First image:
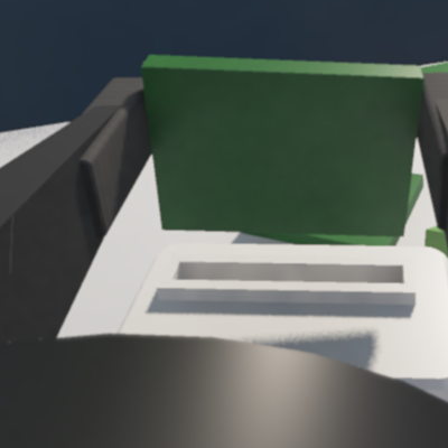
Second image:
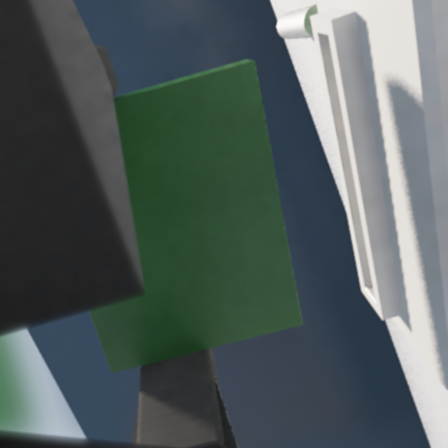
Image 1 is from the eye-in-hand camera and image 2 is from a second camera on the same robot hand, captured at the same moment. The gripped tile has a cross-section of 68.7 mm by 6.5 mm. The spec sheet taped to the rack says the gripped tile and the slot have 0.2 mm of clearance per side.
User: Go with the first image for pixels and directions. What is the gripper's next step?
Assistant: Tilt the gripped tile's back end 3° left and 4° farther from the camera, pivoting on its leading end. Turn it 3° clockwise, as seen from its back end. Then slide it straight in.
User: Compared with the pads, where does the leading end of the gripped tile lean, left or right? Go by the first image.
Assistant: left
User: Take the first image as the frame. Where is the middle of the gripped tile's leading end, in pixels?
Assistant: (285, 226)
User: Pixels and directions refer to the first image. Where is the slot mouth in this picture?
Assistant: (288, 272)
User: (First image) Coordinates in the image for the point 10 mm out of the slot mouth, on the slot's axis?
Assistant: (286, 246)
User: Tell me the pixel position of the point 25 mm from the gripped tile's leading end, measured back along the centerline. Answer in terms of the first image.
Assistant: (285, 155)
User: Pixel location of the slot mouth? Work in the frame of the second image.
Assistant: (349, 179)
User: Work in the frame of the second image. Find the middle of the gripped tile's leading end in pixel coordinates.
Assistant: (277, 201)
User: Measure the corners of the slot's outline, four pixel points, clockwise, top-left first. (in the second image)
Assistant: (317, 33), (328, 35), (375, 302), (364, 287)
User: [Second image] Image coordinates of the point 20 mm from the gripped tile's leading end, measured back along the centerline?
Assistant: (198, 223)
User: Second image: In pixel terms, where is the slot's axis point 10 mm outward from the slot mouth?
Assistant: (307, 192)
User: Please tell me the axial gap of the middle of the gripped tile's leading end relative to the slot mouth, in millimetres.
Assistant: 17.5
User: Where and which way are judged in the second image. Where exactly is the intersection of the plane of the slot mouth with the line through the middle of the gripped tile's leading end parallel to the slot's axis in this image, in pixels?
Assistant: (349, 179)
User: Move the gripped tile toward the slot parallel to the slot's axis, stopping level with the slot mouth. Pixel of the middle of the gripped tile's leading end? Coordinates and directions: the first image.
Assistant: (288, 272)
